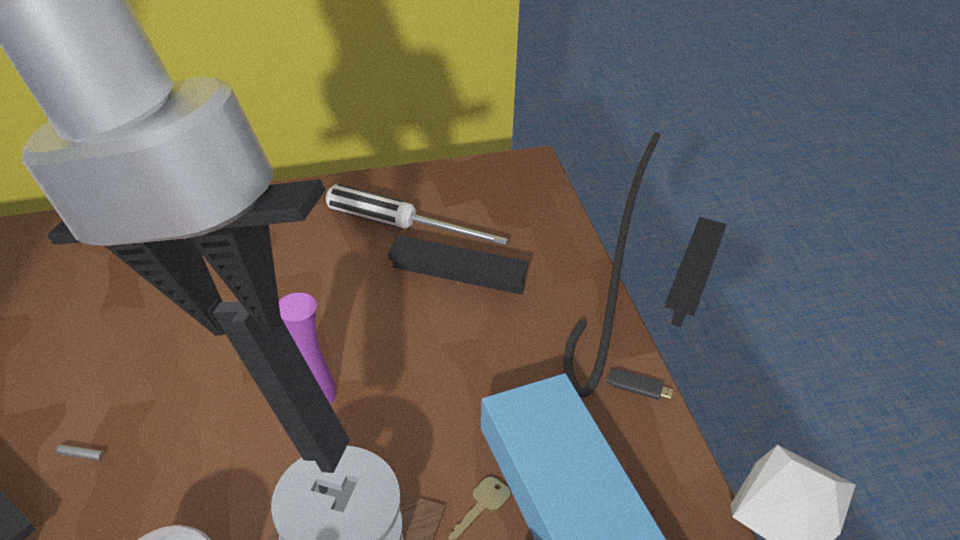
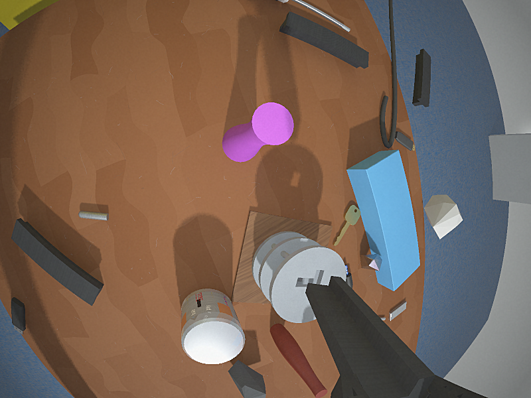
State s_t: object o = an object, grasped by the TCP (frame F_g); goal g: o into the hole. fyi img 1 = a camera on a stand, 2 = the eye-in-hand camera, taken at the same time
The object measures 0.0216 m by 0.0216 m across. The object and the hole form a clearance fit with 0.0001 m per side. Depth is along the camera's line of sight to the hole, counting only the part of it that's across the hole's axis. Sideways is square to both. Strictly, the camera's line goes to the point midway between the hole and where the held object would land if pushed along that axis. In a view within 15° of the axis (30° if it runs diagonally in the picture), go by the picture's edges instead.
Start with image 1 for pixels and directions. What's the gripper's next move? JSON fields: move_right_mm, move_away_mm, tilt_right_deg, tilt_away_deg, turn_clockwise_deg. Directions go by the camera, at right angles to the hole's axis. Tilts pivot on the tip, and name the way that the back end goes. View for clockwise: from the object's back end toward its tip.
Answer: {"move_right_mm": 1.1, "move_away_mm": -6.0, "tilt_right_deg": 15, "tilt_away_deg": -12, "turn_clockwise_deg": 1}
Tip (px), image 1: (324, 455)
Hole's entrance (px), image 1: (332, 489)
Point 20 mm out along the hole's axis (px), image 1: (328, 467)
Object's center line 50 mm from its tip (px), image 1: (283, 387)
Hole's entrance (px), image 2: (309, 282)
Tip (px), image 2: (321, 289)
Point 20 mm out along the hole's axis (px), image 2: (322, 294)
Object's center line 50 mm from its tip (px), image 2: (345, 327)
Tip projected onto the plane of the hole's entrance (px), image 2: (306, 277)
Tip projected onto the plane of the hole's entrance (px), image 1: (328, 480)

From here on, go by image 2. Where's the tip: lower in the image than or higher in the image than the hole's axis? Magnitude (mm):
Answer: Higher, 1.8 mm

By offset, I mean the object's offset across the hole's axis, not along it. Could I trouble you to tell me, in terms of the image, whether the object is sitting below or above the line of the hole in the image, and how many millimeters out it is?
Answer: Above, 1.8 mm
